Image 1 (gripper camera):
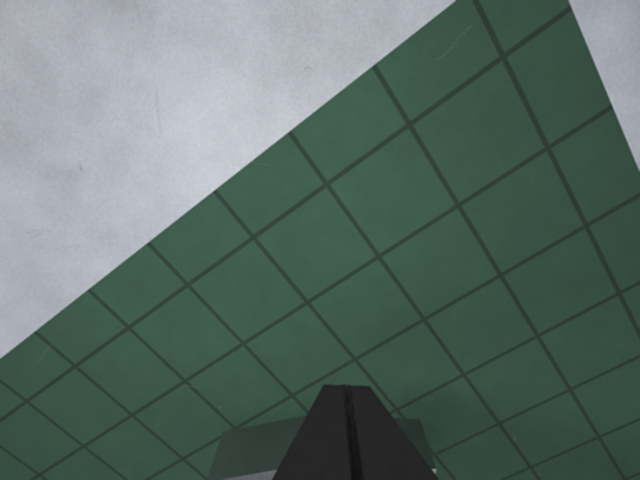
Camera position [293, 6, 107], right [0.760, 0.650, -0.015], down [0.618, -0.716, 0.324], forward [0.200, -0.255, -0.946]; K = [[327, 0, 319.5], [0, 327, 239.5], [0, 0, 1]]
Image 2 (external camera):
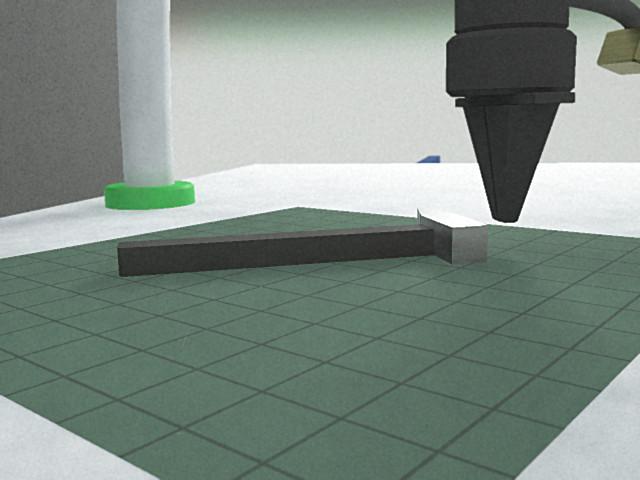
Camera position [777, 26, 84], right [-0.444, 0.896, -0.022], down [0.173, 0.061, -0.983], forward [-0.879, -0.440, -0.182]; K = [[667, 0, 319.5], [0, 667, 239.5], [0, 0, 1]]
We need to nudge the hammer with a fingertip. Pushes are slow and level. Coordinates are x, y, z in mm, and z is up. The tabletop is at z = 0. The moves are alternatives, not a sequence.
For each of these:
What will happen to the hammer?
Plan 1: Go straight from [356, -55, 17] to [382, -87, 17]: It slides along with almost no turn.
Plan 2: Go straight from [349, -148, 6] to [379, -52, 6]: It slides, and turns clockwise by about 70° (seen from above).
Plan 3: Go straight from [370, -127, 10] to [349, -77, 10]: It slides, and turns clockwise by about 45° (seen from above).
